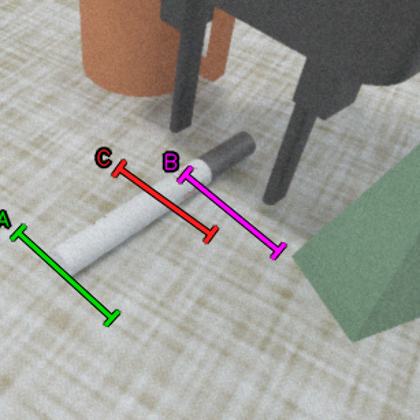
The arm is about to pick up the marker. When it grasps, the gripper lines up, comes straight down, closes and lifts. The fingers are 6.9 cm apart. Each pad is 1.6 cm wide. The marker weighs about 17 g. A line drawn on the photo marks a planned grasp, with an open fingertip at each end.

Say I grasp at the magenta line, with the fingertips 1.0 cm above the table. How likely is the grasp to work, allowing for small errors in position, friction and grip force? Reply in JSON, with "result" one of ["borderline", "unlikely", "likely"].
{"result": "unlikely"}
